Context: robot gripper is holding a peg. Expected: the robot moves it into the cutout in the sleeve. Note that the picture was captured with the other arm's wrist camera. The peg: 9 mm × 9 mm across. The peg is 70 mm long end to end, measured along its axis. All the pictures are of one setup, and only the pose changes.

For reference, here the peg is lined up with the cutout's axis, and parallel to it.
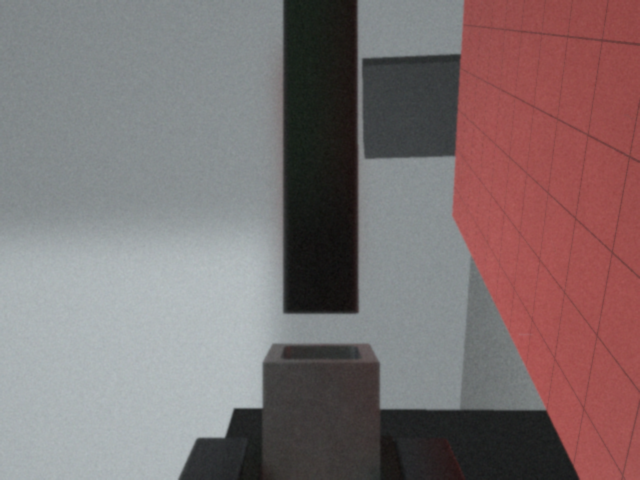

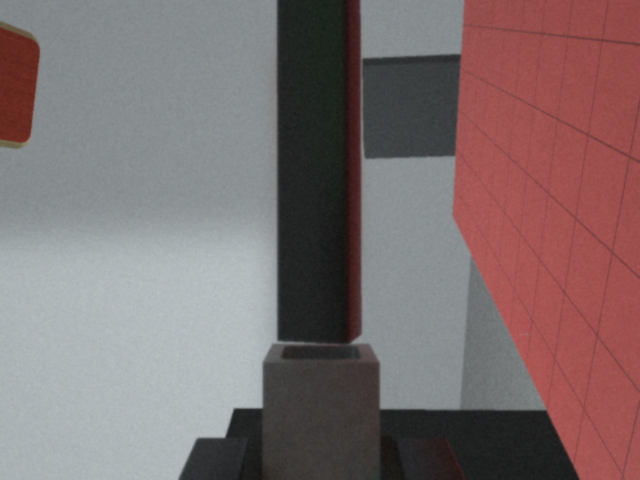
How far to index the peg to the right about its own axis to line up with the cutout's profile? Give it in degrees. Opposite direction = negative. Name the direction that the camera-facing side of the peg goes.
15
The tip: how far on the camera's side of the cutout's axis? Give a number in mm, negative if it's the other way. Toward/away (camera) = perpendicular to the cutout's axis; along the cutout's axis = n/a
0.0
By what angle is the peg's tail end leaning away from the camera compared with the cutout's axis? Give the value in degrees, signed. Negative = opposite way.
0
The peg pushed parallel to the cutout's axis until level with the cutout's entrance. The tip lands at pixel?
[321, 352]
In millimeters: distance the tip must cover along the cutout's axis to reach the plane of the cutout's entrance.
1.8 mm

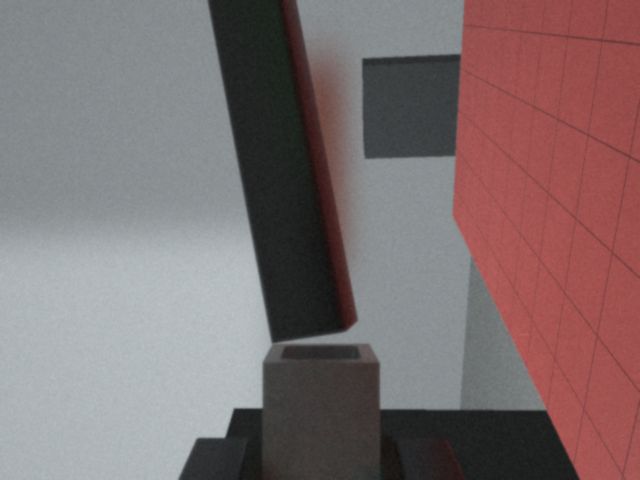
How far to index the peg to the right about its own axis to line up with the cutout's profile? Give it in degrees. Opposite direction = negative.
14
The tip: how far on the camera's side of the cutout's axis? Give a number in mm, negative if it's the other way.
2.9
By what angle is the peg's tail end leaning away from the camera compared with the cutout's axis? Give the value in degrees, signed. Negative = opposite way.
1
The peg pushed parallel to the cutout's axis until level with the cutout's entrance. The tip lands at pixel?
[316, 356]
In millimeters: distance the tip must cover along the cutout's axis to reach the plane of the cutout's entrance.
3.0 mm

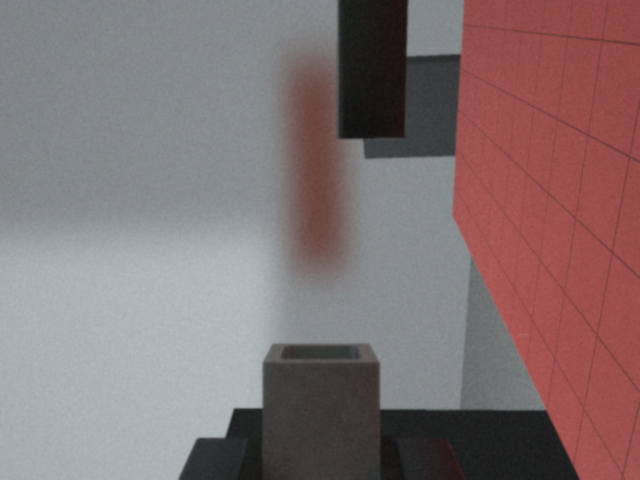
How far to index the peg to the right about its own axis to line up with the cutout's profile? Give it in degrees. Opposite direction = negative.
0
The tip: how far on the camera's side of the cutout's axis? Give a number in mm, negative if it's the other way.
-8.6
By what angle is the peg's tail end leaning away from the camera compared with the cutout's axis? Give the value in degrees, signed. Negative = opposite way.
-11
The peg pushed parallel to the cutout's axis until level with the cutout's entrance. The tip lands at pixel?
[369, 341]
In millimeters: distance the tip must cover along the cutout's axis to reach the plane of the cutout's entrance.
28.5 mm

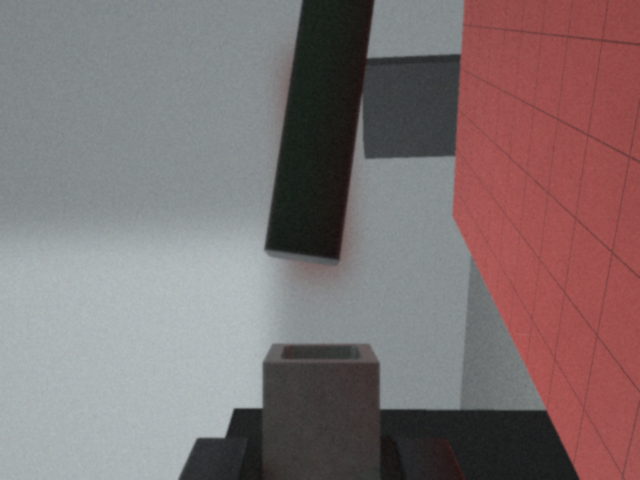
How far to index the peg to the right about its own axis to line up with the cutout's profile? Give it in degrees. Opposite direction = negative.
0
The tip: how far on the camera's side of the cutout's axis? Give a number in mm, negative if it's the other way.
0.8
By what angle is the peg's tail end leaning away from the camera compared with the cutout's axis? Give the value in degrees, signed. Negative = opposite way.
6
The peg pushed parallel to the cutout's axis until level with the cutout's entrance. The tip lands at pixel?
[302, 353]
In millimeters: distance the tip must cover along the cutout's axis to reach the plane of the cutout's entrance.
11.7 mm
